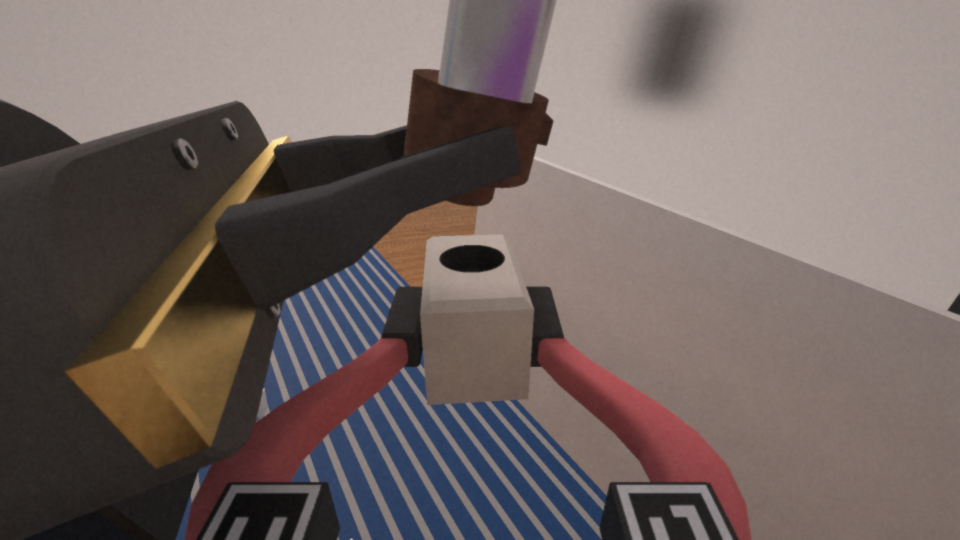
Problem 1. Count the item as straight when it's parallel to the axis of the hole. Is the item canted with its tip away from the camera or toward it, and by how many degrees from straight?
Tip away from the camera, 3°
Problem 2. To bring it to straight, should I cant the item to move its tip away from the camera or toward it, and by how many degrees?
Tip toward the camera, 3°
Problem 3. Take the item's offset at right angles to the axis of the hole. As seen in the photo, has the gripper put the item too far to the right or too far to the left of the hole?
It has put it too far to the left.
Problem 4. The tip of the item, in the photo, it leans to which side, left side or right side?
left
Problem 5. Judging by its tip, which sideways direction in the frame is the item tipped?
Left
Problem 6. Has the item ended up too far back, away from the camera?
No
